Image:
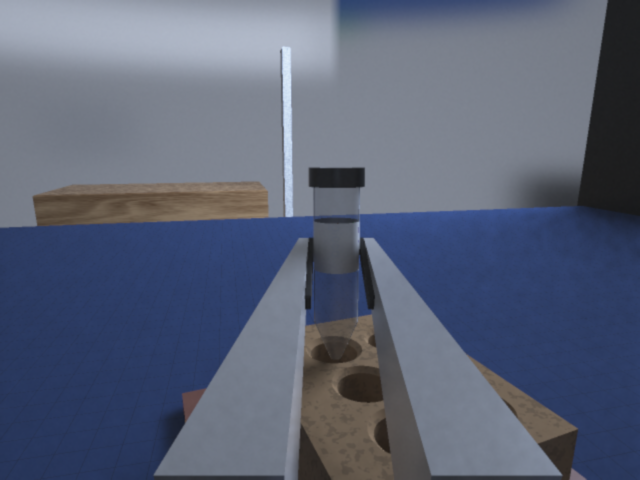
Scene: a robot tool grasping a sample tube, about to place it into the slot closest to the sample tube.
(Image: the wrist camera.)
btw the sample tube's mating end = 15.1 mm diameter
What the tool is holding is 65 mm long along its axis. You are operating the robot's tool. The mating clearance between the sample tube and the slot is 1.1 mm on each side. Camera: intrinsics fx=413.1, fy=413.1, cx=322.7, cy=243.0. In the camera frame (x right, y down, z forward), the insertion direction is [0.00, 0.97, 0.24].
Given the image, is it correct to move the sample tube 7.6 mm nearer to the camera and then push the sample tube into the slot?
Not yet. That move goes the wrong way. Swing the sample tube's rear end 3° nearer to the camera, pivoting on its tip. Shift the sample tube 7.6 mm further from the camera. Then push it straight in.
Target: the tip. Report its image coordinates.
(335,357)
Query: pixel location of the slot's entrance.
(334,348)
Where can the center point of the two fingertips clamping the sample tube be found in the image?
(336,242)
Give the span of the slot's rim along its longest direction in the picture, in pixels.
47 px
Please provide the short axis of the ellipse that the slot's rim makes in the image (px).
23 px
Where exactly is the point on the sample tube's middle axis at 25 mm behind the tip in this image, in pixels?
(336,288)
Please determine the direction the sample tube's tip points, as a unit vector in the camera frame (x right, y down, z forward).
[0.00, 0.98, 0.19]
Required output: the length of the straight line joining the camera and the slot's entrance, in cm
15.7 cm
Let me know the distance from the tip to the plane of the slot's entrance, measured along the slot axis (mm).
0.9 mm
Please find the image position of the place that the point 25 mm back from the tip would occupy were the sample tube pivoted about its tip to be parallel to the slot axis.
(336,289)
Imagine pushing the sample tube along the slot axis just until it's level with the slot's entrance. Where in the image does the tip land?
(335,359)
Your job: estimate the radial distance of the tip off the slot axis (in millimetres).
7.6 mm
